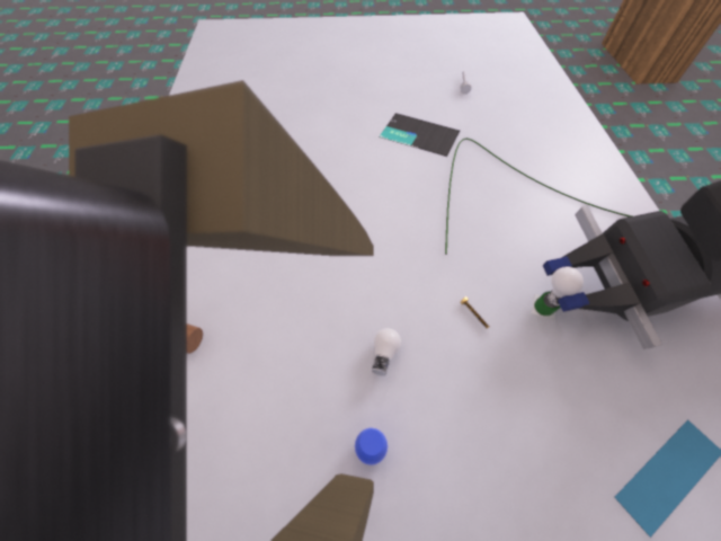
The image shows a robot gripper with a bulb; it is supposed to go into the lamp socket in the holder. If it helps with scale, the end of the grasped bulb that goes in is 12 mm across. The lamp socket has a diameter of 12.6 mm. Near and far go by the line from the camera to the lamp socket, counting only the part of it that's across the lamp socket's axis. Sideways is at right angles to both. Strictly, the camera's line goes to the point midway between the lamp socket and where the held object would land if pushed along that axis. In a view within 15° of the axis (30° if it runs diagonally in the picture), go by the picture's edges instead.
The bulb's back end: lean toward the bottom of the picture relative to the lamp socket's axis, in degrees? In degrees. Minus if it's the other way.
-9

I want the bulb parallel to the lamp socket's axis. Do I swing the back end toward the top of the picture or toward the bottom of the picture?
Down

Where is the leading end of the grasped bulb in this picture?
[555, 299]

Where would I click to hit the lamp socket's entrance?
[551, 300]

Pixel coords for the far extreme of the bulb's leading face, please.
[560, 295]

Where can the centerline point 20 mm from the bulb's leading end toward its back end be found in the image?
[564, 285]

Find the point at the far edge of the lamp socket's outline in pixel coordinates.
[556, 296]

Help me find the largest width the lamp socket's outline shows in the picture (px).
17

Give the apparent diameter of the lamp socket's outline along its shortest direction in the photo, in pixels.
13

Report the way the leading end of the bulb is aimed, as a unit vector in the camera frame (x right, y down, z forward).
[0.09, 0.59, 0.81]

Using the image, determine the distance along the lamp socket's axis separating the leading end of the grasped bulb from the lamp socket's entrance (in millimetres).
6.1

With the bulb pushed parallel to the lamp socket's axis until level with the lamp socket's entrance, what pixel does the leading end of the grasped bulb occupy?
[552, 301]

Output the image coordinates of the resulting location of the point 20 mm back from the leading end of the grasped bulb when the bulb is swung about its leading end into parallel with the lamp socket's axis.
[566, 289]
